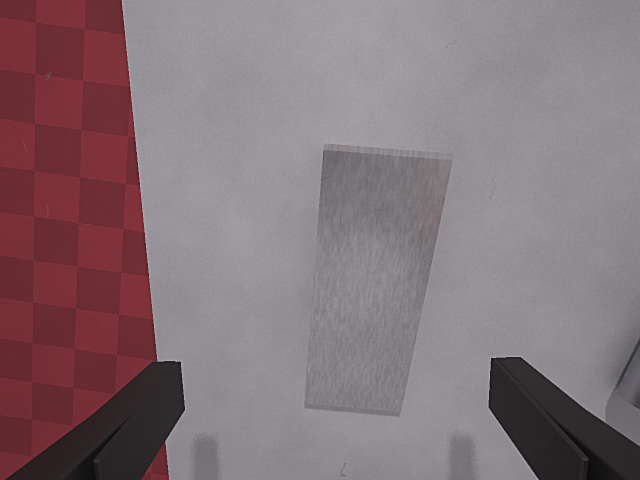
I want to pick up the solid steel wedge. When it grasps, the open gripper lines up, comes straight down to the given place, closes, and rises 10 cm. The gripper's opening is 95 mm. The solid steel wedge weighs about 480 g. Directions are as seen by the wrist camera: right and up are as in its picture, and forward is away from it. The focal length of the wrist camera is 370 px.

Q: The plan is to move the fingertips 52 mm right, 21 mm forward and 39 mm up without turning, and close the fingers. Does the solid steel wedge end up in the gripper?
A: No

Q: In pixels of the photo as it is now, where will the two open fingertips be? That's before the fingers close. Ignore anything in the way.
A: [345, 257] and [606, 252]

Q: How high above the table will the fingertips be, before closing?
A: 10 mm

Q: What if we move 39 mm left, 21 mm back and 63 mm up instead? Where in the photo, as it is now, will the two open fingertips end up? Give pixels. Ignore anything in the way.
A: [3, 174] and [373, 164]

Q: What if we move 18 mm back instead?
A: [158, 412] and [521, 409]

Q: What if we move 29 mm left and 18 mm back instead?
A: [49, 411] and [407, 409]

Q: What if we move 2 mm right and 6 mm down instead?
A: [190, 405] and [496, 403]
